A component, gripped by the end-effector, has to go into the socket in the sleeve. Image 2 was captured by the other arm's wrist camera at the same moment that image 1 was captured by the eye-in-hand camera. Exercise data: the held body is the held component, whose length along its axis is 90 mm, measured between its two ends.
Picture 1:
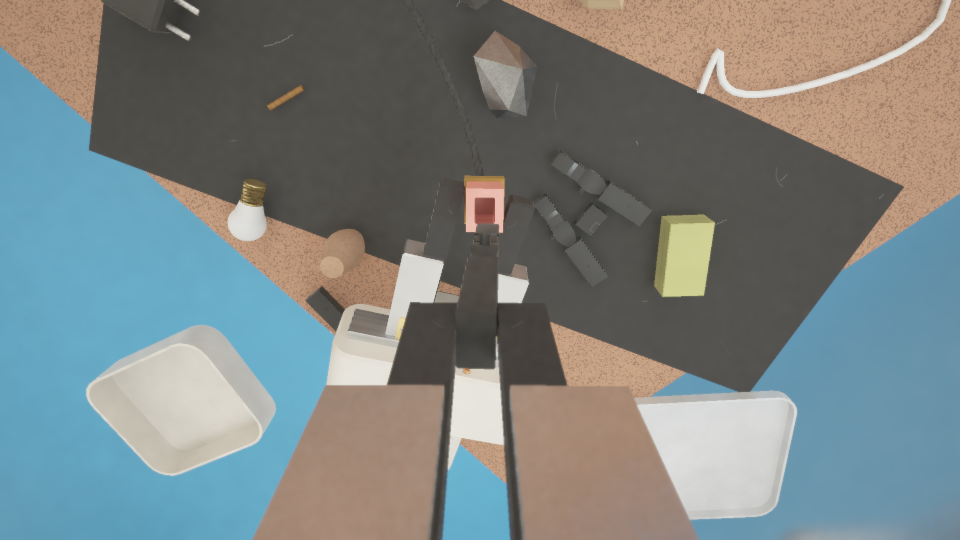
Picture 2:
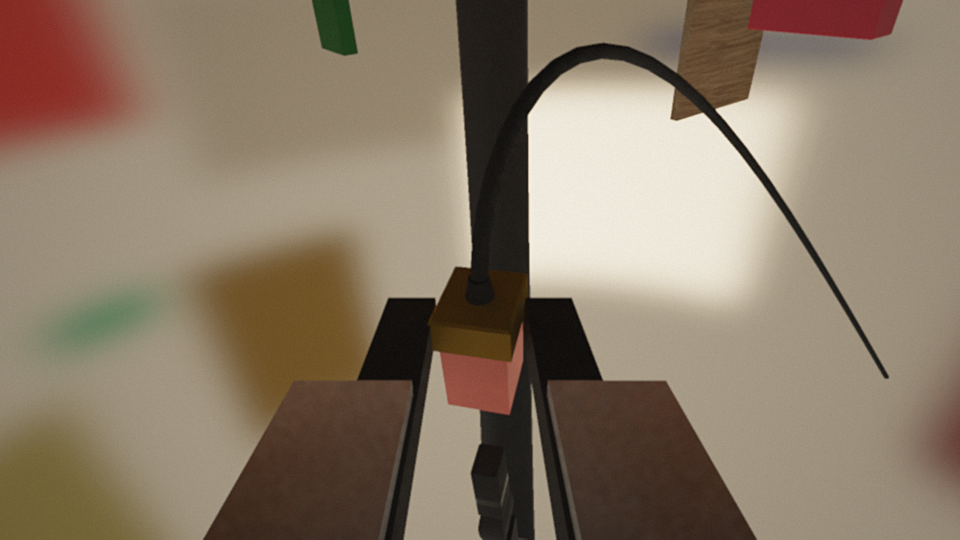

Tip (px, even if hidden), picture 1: [487, 237]
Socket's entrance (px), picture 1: [484, 210]
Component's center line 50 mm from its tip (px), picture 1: [482, 282]
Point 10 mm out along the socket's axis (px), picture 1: [484, 215]
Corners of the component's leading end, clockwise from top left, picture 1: [477, 223], [498, 224], [498, 251], [477, 251]
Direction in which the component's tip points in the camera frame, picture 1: [0.05, -0.36, 0.93]
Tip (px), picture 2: [487, 459]
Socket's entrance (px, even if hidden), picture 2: [487, 380]
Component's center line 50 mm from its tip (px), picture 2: [499, 536]
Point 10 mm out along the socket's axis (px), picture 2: [488, 401]
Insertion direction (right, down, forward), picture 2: [-0.06, -0.80, -0.60]
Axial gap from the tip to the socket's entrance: 36.9 mm
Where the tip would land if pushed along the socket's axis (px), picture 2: [481, 390]
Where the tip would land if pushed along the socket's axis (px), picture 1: [486, 218]
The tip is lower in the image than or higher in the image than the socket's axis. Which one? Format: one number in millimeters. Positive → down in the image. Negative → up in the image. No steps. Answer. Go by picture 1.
+3.9
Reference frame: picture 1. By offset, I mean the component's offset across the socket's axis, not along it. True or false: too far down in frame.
True
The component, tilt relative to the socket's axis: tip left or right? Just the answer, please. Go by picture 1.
Right
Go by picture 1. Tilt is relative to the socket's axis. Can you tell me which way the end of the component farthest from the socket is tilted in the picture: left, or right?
Left
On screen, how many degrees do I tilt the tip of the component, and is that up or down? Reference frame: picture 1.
2°, down
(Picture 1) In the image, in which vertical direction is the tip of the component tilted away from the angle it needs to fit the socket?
Up
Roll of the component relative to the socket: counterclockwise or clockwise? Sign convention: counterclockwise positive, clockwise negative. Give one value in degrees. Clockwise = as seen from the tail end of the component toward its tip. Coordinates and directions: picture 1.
0
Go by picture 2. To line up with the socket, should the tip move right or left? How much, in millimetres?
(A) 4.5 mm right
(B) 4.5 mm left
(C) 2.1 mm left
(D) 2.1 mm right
D
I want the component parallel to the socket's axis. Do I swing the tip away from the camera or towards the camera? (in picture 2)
Towards
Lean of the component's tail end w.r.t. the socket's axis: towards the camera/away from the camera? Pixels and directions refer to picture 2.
Towards
